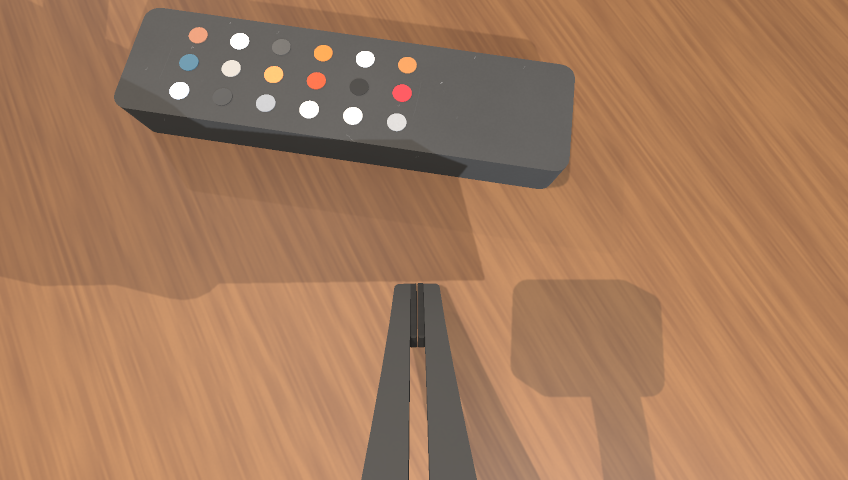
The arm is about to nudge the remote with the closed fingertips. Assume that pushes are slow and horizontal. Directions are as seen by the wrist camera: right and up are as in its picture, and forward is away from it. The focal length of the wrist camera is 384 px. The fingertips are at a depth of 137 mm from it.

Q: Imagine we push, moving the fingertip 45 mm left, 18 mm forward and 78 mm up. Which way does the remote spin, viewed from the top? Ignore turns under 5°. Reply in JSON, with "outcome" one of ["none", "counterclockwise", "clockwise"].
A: {"outcome": "clockwise"}

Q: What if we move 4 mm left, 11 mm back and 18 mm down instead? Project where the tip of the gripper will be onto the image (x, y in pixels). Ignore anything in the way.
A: (405, 347)
